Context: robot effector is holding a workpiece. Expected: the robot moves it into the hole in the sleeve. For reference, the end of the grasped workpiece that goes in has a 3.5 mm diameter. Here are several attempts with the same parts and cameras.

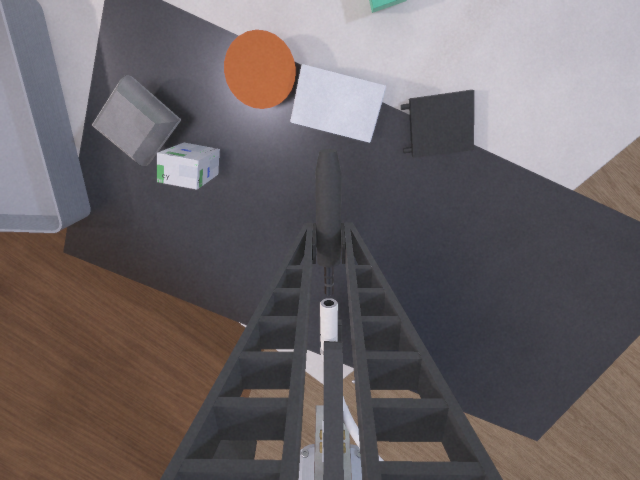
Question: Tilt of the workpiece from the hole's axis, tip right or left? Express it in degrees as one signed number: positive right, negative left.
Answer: 0

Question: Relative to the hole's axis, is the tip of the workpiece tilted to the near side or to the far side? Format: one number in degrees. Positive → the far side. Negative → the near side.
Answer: -1

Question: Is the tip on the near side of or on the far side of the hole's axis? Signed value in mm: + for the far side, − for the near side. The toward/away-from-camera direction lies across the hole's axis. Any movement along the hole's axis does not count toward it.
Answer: -2.5

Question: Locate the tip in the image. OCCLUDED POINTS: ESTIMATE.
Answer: (329, 293)

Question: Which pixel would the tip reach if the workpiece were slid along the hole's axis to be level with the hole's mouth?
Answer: (329, 306)

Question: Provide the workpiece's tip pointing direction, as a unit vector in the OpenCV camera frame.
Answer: [0.02, 0.90, 0.43]

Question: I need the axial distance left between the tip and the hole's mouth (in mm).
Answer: 6.1

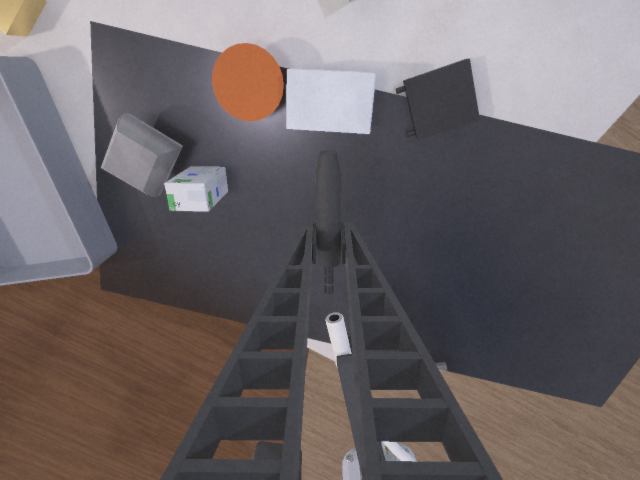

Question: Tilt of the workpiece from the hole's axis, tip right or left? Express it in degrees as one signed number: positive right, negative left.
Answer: -11

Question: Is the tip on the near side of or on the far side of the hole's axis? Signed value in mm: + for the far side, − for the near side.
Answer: 2.7

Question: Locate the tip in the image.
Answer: (329, 292)

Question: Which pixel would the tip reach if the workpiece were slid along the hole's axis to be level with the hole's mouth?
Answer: (334, 313)

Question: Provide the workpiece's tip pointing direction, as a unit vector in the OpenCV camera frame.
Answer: [0.02, 0.89, 0.46]

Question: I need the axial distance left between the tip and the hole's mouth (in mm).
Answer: 10.2

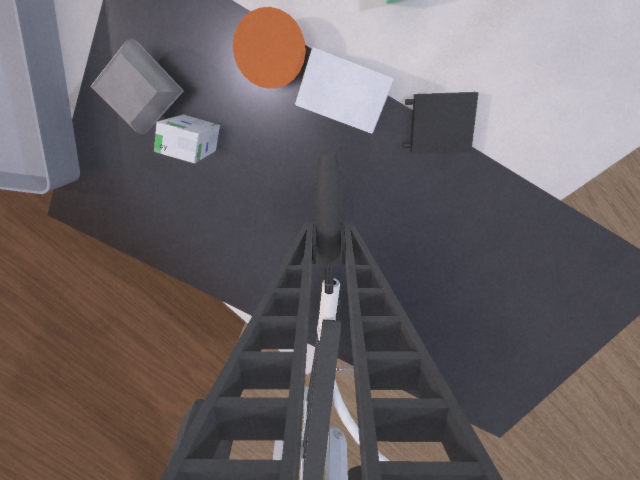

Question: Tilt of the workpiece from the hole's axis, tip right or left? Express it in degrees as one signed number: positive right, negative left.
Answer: 6

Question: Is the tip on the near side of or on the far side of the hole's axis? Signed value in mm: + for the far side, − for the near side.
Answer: -7.9

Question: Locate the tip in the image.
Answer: (329, 292)

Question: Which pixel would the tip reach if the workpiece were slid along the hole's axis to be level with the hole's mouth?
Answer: (328, 293)

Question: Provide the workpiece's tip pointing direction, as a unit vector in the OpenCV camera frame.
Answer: [0.02, 0.89, 0.46]

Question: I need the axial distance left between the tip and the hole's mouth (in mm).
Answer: 0.5

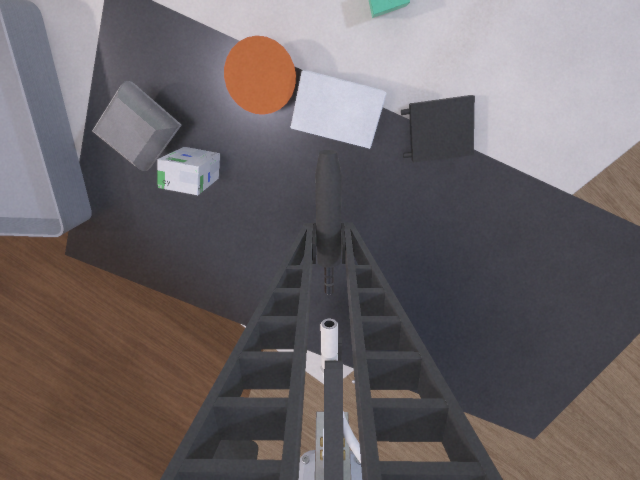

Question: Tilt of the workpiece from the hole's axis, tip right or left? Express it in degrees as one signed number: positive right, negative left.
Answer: 0

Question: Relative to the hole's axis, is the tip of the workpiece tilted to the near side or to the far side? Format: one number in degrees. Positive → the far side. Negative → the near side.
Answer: 0

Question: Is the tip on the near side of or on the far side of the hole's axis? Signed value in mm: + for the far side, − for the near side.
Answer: 0.0

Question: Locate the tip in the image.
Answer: (329, 292)

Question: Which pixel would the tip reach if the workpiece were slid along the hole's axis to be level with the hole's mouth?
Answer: (329, 323)

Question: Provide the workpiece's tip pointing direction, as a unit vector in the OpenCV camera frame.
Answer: [0.02, 0.89, 0.46]

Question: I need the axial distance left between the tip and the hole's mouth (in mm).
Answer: 15.3

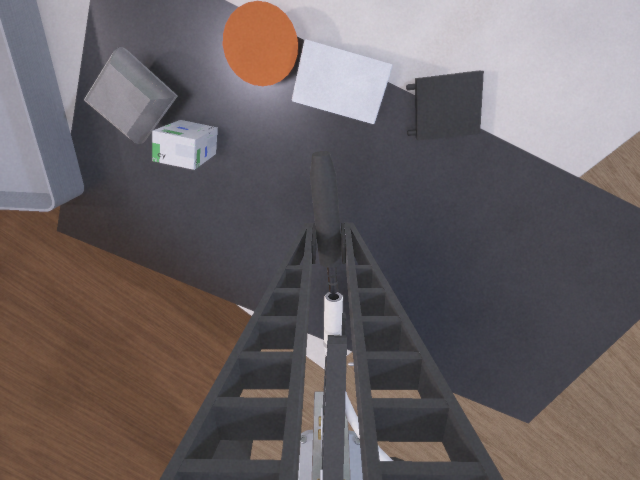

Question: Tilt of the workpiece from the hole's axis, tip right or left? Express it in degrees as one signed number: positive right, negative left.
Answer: 6

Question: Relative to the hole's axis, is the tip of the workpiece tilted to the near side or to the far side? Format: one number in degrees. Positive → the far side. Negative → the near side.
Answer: 0

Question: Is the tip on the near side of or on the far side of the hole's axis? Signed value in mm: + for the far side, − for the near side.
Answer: 2.7

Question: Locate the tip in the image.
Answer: (333, 291)

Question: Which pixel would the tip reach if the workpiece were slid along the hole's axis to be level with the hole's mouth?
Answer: (333, 292)

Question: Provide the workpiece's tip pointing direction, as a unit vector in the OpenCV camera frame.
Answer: [0.10, 0.87, 0.48]

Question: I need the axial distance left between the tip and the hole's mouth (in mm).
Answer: 0.3
